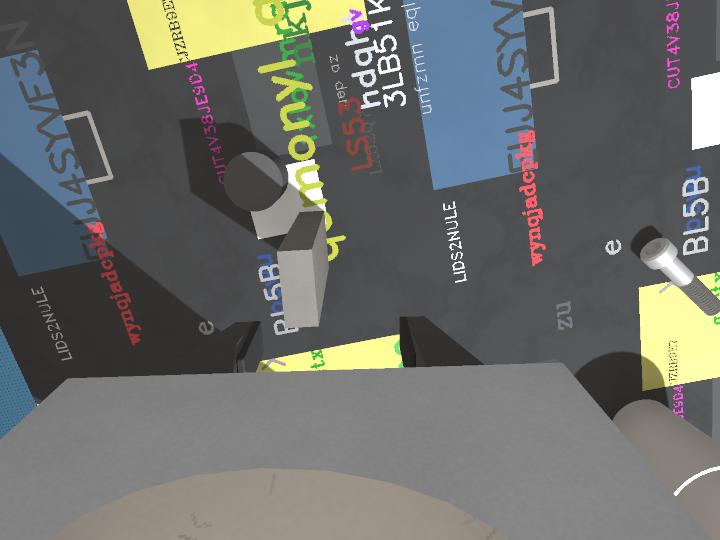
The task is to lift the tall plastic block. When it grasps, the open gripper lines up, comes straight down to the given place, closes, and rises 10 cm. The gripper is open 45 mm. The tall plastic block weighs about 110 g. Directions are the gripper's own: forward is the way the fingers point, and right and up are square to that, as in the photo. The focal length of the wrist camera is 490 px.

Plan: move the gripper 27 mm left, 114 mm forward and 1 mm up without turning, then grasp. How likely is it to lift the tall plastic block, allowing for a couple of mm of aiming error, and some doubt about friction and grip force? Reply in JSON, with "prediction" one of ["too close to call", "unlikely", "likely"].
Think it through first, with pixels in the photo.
Open fingertips: [250, 248] and [331, 245]
Their height above the table: 134 mm
Way in: clear.
Between the pads: nothing. They close 11 mm short of it.
Answer: {"prediction": "unlikely"}
